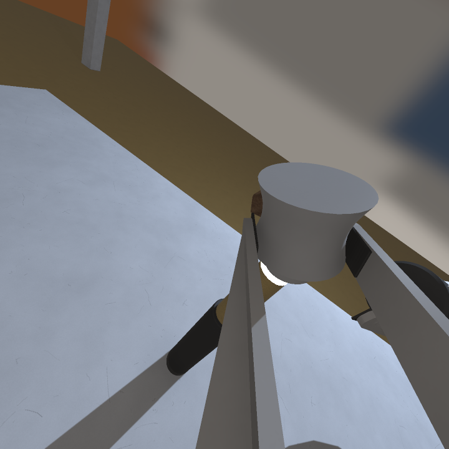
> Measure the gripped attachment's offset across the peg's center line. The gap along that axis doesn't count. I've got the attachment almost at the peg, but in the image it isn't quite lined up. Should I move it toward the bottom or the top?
top

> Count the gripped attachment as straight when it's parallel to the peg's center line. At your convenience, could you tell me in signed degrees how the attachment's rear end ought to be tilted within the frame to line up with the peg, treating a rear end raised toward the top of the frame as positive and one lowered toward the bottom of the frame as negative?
-20.8°

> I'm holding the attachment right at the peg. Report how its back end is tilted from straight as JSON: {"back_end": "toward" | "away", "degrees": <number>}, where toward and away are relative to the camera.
{"back_end": "toward", "degrees": 17.3}

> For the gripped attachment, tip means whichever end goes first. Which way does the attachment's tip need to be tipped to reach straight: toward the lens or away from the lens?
Toward the lens, by 17.3°.

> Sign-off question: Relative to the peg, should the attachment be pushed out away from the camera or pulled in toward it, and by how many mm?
Out away from the camera, 4 mm

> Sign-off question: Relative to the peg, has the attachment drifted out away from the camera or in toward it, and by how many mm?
In toward the camera, 4 mm
